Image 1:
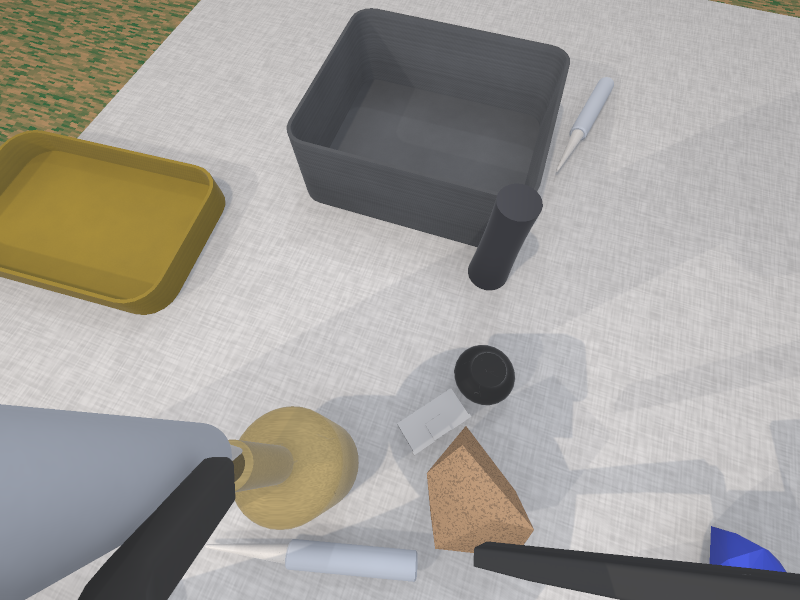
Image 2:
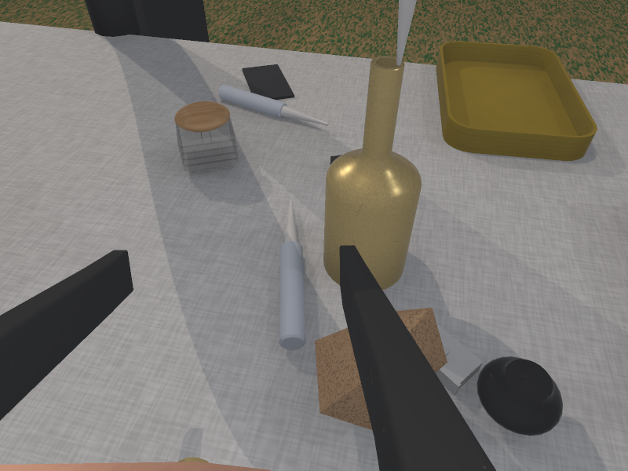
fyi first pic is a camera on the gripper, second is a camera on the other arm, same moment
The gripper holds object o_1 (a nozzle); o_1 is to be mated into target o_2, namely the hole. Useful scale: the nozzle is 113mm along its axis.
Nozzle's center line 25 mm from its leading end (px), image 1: (218,455)
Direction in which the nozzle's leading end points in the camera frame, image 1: [-0.20, 0.32, 0.93]
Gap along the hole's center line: 0 mm
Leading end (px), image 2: (398,64)
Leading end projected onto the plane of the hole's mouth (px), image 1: (239,451)
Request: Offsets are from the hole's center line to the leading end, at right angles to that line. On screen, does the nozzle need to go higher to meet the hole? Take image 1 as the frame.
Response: No
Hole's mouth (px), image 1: (227,466)
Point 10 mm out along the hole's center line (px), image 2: (390,38)
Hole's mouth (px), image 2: (387,62)
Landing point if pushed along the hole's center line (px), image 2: (398,64)
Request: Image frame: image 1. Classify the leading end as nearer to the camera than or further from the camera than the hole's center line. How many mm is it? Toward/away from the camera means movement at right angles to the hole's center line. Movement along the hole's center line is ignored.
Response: Nearer, 3 mm
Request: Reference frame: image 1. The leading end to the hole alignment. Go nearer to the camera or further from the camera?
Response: Further
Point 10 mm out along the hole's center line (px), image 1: (211,466)
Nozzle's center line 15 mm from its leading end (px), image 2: (403,31)
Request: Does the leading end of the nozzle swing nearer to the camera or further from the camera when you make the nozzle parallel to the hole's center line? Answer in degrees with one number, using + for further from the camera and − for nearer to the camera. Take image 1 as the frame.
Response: -12
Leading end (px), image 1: (239,451)
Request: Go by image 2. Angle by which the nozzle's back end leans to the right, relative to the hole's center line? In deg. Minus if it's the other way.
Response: 0
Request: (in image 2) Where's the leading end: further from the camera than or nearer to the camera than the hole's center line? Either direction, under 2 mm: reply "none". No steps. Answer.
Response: none
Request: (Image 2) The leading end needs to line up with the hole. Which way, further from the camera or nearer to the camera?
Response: Further
